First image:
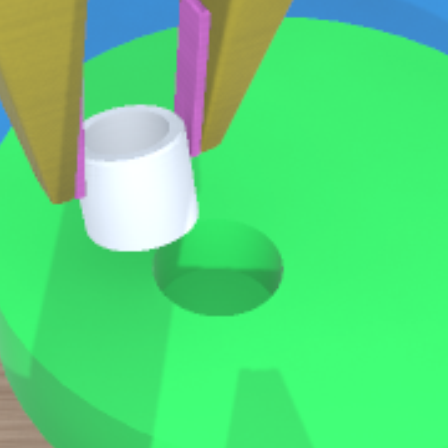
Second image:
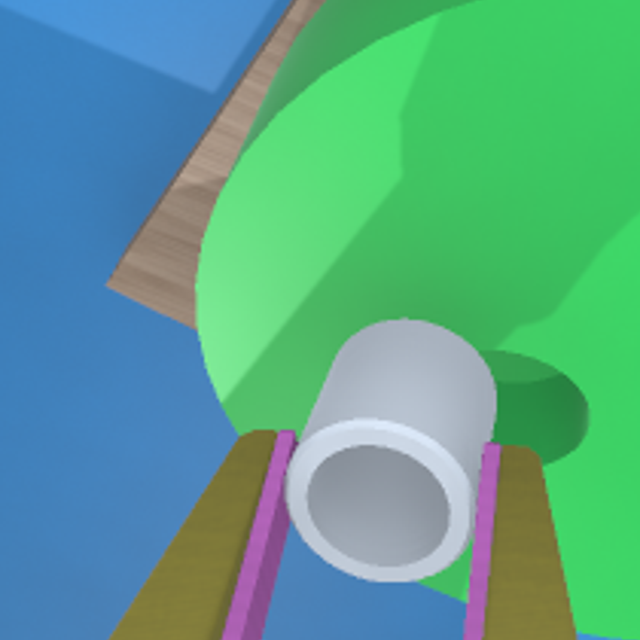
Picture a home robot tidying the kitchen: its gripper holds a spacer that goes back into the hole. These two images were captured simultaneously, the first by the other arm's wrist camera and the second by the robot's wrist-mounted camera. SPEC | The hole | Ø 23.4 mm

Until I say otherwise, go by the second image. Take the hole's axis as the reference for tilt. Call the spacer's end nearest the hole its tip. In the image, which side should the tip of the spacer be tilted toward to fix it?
Left
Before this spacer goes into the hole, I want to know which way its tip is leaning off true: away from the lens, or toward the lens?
Away from the lens
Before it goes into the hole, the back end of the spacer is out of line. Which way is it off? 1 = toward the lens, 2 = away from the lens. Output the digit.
1
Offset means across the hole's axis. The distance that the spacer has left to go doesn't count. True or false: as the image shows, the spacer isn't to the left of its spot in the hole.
False
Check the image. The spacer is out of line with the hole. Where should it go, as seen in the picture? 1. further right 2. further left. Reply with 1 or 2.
1
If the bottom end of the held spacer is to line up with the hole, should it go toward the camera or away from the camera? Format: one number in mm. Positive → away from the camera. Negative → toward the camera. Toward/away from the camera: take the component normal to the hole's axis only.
9.8
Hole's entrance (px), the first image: (218, 265)
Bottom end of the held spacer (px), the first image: (142, 218)
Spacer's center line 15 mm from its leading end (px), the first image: (128, 145)
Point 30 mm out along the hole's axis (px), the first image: (223, 140)
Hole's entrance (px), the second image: (498, 412)
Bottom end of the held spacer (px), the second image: (412, 393)
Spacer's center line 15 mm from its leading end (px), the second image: (383, 488)
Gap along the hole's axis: 6.6 mm
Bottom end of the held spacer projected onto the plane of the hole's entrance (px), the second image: (421, 348)
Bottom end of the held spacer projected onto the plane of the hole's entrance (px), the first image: (143, 243)
